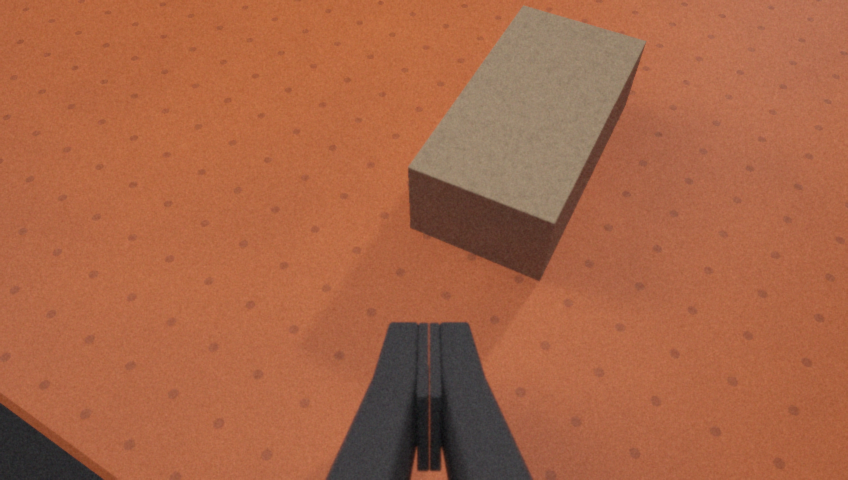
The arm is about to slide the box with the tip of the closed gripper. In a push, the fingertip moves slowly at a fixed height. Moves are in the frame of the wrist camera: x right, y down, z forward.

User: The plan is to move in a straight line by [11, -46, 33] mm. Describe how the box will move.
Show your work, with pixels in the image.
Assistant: The push goes from [429, 355] to [462, 188].
In the image, it goes mostly up.
The center of mass is at [530, 132].
The push's line passes left of the center of mass.
Pushing up, left of the center of mass, turns it clockwise.
Answer: It slides, and turns clockwise by about 5° (seen from above).
